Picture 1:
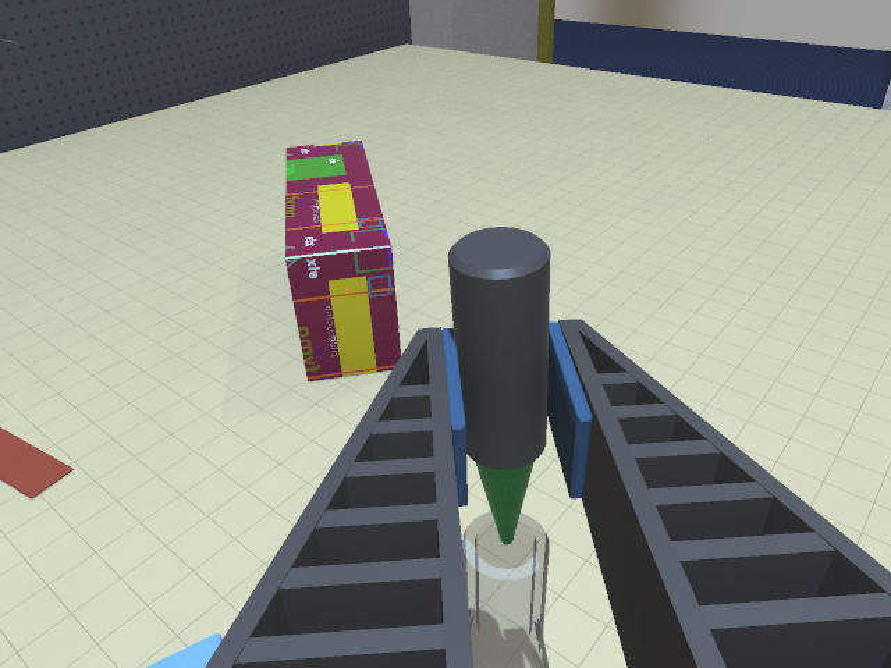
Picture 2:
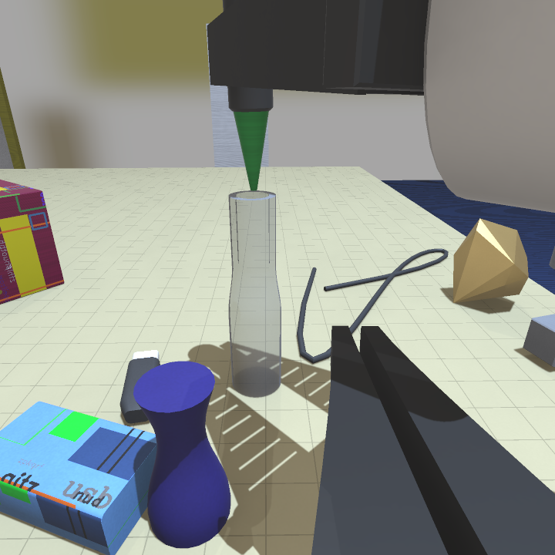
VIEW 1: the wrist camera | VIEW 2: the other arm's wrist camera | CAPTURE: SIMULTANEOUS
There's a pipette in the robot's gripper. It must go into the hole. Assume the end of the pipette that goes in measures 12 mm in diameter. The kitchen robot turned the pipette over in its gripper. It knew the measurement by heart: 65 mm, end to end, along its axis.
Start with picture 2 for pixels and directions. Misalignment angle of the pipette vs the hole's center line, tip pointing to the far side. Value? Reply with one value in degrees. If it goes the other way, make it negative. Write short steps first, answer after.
If it were straight, the pipette would be seen about 79° from end-on
It's seen about 77° from end-on
Its upper end leans 79 - 77 = 2° to the near side, so its tip points to the far side
Answer: 2

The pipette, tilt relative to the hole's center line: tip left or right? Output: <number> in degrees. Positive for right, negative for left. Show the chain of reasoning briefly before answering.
Tip at [253, 190]
30 mm back along its center line: [250, 98]
If it were straight, that would be at [251, 98]
The difference has a component of 1.1 px left
At about 3.03 px/mm, that's 1.1 / 3.03 = 0.4 mm
Its upper end leans asin(0.4 / 30) = 1° that way, so its tip points right
Answer: 1

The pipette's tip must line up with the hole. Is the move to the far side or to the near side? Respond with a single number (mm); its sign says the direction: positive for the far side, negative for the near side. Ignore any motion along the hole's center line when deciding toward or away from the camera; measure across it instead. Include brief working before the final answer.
Picture 2: tip at [253, 190], hole at [252, 195]
Picture 1: tip at [506, 539], hole at [505, 543]
Let g be the gap along the axis, d the offset away from picture 2's camera, and s the offset to the right in picture 2
s ≈ 0.6 mm
In picture 2 it looks 1.8 mm out along the axis: 0.98 g + 0.2 d = 1.8
In picture 1 it looks 0.2 mm across the axis (right is positive): 0.54 d + 0.84 s = 0.2
Solving: g = 2.0 mm, d = -0.6 mm
Answer: 0.6

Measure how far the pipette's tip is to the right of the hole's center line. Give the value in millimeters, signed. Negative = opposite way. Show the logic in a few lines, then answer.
Tip at [253, 190], hole at [252, 195]
Gap along the axis ≈ 1.9 mm
Pushed straight in, it lands at [253, 195]
Its miss has a component of 1.6 px right
Scale that way ≈ 2.74 px/mm
Offset = 1.6 / 2.74 = 0.6 mm
Answer: 0.6
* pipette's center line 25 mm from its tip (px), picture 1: [504, 448]
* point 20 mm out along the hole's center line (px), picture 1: [507, 471]
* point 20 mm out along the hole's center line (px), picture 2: [250, 136]
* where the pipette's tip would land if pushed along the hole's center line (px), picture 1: [506, 546]

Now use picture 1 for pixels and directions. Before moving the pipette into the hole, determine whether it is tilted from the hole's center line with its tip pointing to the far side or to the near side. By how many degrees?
2° to the far side

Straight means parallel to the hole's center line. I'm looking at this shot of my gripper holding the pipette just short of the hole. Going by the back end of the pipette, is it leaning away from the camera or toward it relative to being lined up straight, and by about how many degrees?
Toward the camera, 2°
